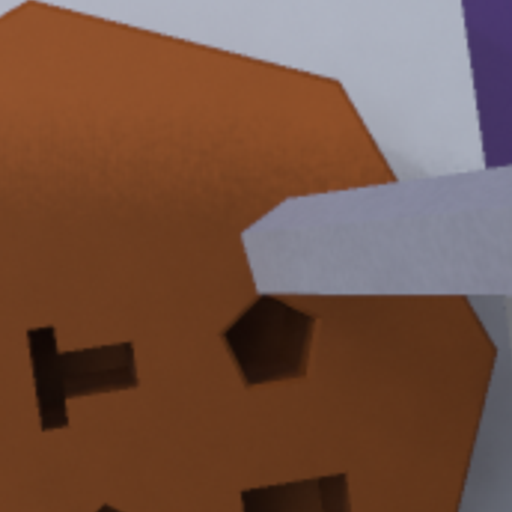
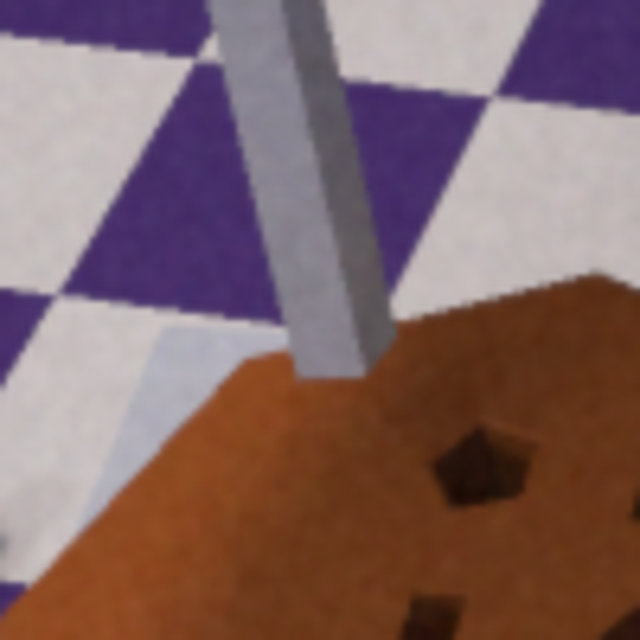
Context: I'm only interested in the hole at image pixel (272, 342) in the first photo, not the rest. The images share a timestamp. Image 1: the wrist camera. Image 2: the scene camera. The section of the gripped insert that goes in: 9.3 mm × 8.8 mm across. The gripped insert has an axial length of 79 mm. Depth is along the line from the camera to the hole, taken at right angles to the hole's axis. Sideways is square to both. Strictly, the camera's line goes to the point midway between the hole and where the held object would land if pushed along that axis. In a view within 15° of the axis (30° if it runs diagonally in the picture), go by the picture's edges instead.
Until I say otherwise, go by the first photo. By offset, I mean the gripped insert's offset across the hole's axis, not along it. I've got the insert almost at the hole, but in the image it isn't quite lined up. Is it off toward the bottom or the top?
top

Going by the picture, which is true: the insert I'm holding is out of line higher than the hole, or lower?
higher

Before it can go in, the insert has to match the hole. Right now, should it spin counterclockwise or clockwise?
counterclockwise

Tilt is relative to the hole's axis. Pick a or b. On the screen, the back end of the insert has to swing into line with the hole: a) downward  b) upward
a

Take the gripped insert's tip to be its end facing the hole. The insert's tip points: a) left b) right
a

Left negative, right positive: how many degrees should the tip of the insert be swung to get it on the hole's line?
13°

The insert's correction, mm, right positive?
1.0 mm

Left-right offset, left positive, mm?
1.0 mm
